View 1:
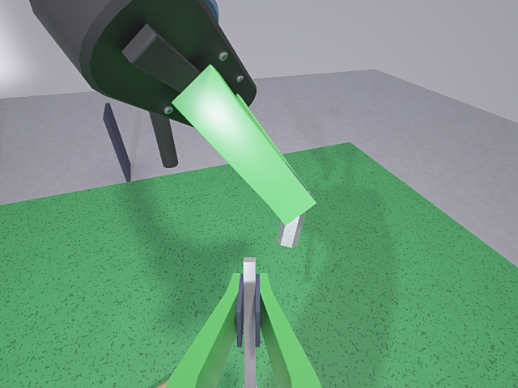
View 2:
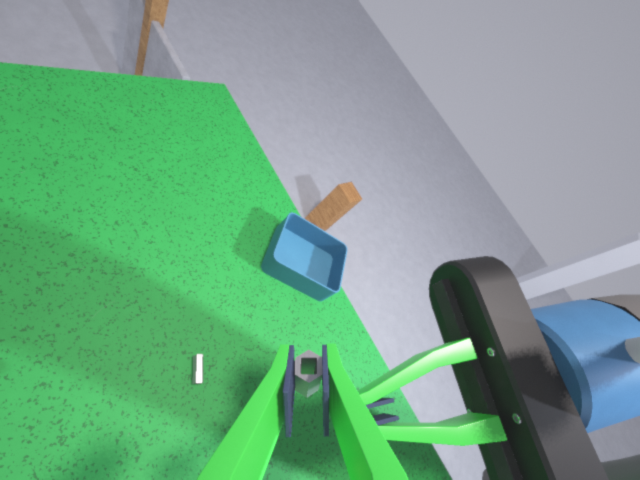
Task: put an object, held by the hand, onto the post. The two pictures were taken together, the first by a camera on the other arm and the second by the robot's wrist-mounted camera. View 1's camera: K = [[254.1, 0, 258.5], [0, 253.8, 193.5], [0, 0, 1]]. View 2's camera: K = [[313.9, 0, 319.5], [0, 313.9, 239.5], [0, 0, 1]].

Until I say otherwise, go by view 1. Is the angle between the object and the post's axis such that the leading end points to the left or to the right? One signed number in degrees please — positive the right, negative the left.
-12
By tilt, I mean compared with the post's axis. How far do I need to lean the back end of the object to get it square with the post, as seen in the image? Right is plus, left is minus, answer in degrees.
-12°
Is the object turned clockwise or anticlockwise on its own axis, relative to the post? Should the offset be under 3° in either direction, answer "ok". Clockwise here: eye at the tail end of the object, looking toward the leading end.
Clockwise
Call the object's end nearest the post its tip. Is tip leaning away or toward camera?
away
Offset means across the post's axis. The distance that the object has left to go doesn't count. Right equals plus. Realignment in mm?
-20.6 mm
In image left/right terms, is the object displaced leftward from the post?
No
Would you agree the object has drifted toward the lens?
No
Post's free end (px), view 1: (249, 259)
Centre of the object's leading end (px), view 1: (286, 243)
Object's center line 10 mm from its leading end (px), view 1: (290, 228)
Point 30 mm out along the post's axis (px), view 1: (249, 202)
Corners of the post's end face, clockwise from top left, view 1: (243, 257), (255, 257), (255, 262), (243, 262)
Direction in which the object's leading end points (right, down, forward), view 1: [-0.20, 0.96, 0.20]
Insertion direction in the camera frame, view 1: [0.00, 0.99, 0.12]
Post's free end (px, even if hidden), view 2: (360, 421)
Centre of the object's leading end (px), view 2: (306, 383)
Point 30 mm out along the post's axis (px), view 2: (371, 431)
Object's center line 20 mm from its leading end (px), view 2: (307, 373)
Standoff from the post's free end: 1.4 mm
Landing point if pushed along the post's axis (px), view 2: (306, 383)
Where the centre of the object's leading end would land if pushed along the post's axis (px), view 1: (286, 245)
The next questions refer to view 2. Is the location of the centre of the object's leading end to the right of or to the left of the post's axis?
Left
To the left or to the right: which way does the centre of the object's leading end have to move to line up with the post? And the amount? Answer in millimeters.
26.4 mm right
